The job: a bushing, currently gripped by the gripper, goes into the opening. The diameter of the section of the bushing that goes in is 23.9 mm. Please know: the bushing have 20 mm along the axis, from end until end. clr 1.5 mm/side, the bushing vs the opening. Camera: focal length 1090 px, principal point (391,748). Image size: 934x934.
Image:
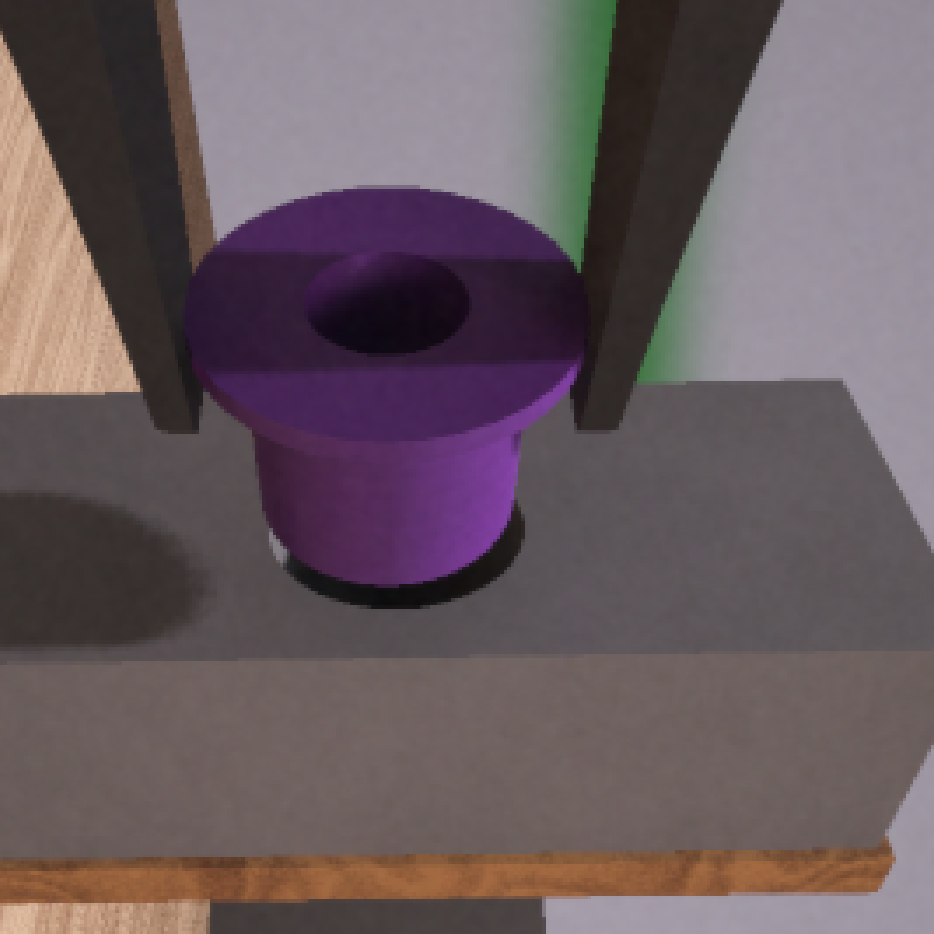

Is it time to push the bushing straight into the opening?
Not yet. Swing the bushing's back end 9° away from the viewer, pivoting on its leading end. Shift the bushing 7.1 mm away from the viewer. Then push it straight in.
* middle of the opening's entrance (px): (396,524)
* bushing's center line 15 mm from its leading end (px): (386,357)
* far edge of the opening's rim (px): (394,452)
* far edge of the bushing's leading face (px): (386,405)
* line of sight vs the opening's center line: 53°
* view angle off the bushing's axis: 46°
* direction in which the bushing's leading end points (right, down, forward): [0.00, 0.54, 0.84]
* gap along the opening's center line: 9.4 mm
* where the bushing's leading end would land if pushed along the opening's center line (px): (389,567)
